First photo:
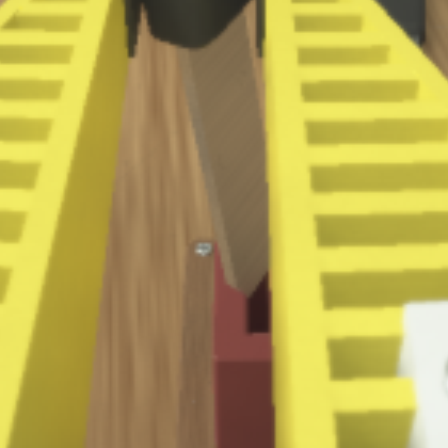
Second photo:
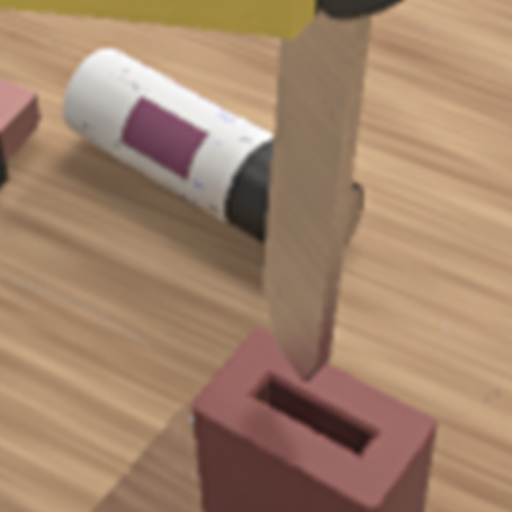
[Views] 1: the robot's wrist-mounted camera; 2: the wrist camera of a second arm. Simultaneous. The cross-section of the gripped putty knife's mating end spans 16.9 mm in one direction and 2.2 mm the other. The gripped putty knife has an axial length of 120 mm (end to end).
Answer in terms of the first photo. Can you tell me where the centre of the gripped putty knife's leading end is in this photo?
[257, 280]

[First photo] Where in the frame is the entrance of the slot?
[259, 295]

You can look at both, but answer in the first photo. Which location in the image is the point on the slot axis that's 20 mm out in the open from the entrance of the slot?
[260, 230]

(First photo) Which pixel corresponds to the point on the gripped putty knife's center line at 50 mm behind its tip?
[222, 86]

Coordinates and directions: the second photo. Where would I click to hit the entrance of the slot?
[313, 413]

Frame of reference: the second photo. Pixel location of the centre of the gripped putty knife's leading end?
[292, 361]

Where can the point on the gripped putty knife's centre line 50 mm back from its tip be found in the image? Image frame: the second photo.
[318, 79]

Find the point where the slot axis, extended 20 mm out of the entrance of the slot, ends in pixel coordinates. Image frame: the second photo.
[315, 332]

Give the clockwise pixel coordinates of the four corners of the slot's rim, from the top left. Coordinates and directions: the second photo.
[269, 375], [375, 432], [359, 454], [252, 395]

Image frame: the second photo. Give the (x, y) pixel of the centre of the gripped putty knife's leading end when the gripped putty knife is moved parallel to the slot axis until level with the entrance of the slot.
[292, 399]

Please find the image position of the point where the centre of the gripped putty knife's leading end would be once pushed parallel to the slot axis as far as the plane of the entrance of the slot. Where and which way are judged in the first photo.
[257, 310]

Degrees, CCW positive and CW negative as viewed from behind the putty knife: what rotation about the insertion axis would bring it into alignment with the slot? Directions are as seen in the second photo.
30°

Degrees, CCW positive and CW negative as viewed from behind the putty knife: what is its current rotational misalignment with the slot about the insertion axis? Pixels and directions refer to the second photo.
-30°

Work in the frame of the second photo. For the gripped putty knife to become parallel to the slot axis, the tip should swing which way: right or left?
Right

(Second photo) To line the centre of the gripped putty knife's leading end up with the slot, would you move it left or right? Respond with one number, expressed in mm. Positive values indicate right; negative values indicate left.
+3

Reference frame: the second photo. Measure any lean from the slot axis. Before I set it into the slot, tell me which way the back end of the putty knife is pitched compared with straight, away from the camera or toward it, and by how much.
Away from the camera by 7°

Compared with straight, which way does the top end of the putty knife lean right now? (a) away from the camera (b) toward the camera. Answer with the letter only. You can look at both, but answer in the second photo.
a

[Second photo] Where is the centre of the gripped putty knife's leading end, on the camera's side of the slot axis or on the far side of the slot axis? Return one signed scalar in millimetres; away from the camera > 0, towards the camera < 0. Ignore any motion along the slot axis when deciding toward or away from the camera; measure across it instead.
+3
